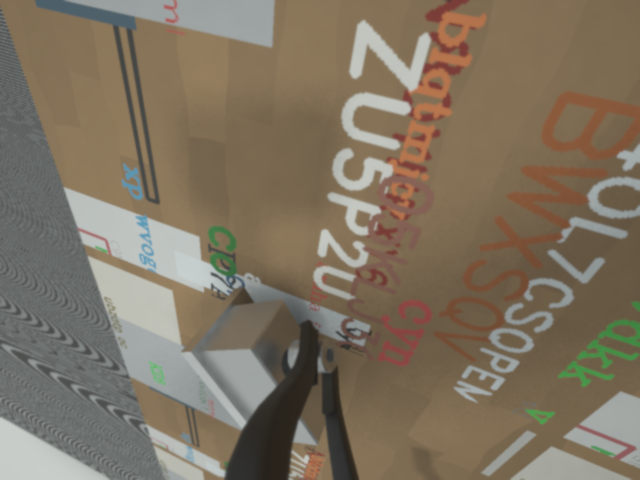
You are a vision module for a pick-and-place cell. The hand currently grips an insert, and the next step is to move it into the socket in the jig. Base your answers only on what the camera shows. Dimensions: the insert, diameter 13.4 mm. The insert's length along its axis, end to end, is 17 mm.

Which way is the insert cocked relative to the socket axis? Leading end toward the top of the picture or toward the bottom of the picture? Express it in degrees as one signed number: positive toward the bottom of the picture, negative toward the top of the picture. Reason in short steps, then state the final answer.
Leading end at [297, 356]
10 mm back along its center line: [316, 355]
If it were straight, that would be at [316, 355]
The difference has a component of 0.1 px toward the bottom of the picture
At about 2.5 px/mm, that's 0.1 / 2.5 = 0.0 mm
Its tail end leans asin(0.0 / 10) = 0° that way
Final answer: 0
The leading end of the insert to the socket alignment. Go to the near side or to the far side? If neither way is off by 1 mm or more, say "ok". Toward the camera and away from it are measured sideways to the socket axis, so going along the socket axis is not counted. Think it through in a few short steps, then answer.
Leading end at [297, 356], socket at [291, 363]
Gap along the axis ≈ 7.4 mm
Pushed straight in, it lands at [283, 356]
Its miss has a component of 7.4 px to the near side
Scale that way ≈ 1.37 px/mm
Offset = 7.4 / 1.37 = 5.4 mm
Final answer: far side
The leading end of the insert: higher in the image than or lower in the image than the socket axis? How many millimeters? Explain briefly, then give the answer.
Leading end at [297, 356], socket at [291, 363]
Gap along the axis ≈ 7.4 mm
Pushed straight in, it lands at [283, 356]
Its miss has a component of 6.9 px toward the top of the picture
Scale that way ≈ 2.34 px/mm
Offset = 6.9 / 2.34 = 2.9 mm
Final answer: 2.9 mm higher
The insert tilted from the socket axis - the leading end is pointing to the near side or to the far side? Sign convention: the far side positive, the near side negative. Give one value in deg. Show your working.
Leading end at [297, 356]
10 mm back along its center line: [316, 355]
If it were straight, that would be at [316, 355]
The difference has a component of 0.1 px to the far side
At about 1.31 px/mm, that's 0.1 / 1.31 = 0.1 mm
Its tail end leans asin(0.1 / 10) = 1° that way, so its leading end points to the near side
Final answer: -1
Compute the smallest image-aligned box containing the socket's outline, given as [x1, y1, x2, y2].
[281, 347, 300, 379]
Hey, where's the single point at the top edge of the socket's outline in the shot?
[291, 347]
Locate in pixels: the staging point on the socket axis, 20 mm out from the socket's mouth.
[328, 362]
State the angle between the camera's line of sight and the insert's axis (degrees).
54
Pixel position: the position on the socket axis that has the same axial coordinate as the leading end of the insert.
[304, 362]
